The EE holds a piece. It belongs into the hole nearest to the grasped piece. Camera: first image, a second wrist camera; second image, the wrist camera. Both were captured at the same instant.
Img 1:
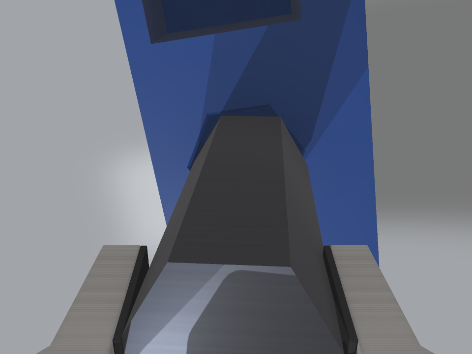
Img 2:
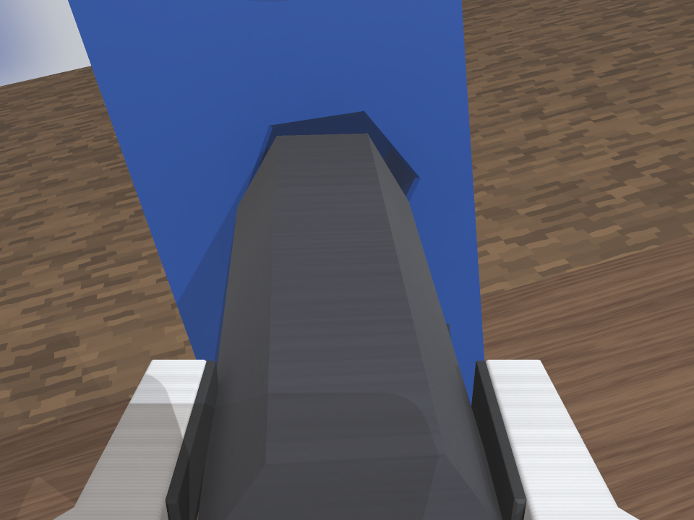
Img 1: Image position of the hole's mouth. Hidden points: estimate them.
[245, 159]

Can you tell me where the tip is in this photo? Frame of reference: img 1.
[250, 163]

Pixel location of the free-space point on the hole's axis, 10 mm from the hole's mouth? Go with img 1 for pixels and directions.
[245, 168]

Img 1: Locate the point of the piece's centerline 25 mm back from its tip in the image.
[246, 193]

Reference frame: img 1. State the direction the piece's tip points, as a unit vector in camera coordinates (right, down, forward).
[0.07, -0.38, 0.92]

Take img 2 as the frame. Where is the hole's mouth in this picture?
[330, 191]

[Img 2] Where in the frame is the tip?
[323, 204]

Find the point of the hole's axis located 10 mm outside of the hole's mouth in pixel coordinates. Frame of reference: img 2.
[330, 212]

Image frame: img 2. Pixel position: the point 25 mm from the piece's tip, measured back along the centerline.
[328, 262]

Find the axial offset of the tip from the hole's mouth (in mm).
5.7

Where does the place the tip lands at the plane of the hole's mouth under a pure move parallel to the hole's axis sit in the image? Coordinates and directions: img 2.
[323, 192]

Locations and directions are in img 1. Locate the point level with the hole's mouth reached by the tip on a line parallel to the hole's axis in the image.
[249, 158]

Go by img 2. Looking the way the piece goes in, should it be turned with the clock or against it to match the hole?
Against it

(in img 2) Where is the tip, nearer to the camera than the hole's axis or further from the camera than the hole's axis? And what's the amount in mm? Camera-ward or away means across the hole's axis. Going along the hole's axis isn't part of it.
0.3 mm further

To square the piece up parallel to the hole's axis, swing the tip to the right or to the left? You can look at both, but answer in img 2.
right

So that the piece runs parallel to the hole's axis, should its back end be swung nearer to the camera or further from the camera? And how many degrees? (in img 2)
1° further
